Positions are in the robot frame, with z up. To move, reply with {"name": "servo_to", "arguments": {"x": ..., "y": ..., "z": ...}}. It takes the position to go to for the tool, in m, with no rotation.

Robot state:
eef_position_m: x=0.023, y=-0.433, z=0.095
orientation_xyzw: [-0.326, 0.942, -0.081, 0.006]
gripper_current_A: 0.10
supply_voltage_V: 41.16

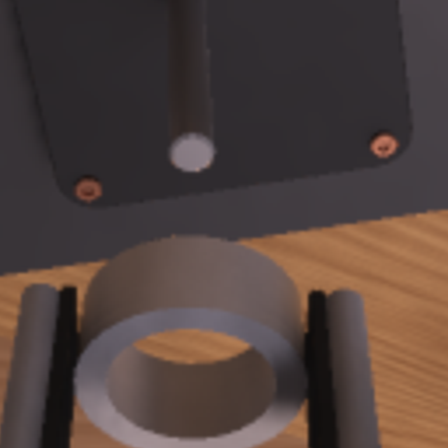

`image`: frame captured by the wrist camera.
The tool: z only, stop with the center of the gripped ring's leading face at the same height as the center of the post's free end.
{"name": "servo_to", "arguments": {"x": 0.023, "y": -0.433, "z": 0.059}}
